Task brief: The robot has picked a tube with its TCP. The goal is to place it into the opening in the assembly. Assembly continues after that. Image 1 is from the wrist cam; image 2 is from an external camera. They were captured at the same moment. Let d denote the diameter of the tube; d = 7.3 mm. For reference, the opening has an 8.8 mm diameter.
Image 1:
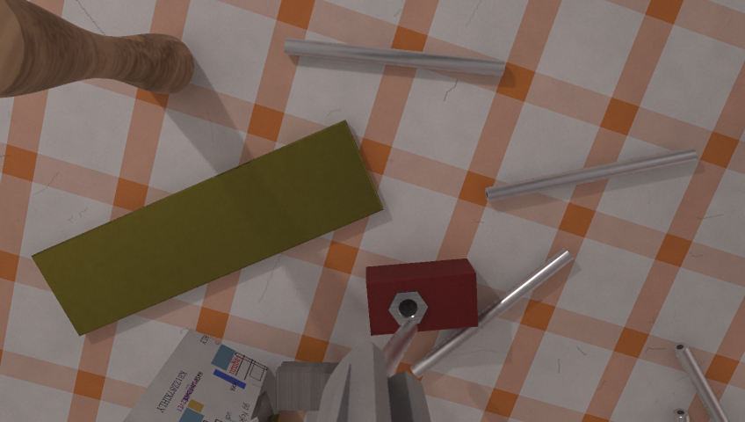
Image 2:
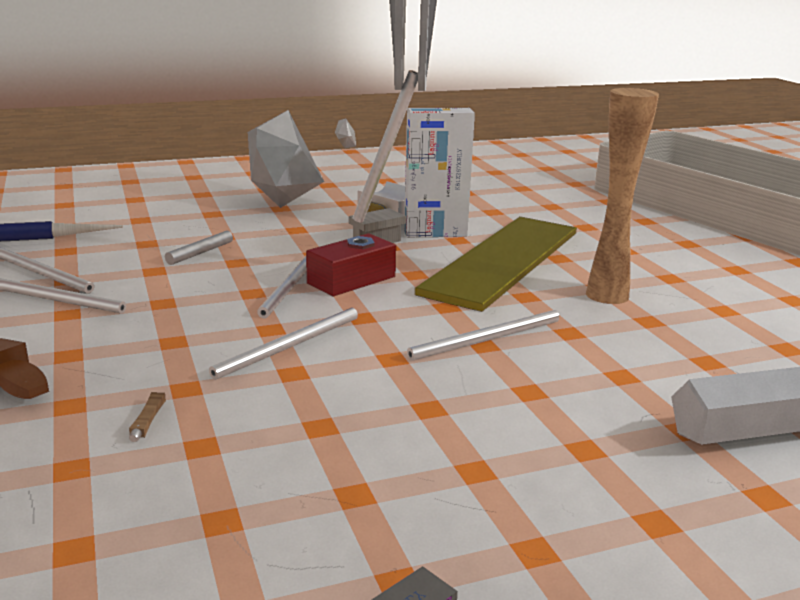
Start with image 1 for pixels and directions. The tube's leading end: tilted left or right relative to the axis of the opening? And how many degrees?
7° right
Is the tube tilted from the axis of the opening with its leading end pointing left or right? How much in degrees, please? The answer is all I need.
7° right
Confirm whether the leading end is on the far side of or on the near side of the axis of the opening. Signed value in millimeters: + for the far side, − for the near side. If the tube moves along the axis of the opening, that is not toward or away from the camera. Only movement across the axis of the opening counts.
+3.6
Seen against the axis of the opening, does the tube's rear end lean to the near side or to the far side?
Near side
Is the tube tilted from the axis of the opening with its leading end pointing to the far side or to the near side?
Far side
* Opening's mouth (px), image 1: (408, 308)
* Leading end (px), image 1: (409, 328)
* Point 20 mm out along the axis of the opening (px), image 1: (412, 327)
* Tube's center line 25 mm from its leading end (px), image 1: (403, 337)
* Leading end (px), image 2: (357, 219)
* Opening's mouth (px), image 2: (360, 240)
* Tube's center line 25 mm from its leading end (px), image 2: (371, 185)
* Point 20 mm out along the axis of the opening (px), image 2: (360, 210)
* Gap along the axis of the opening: 13.2 mm
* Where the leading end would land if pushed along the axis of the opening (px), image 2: (357, 239)
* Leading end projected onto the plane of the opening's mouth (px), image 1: (407, 315)
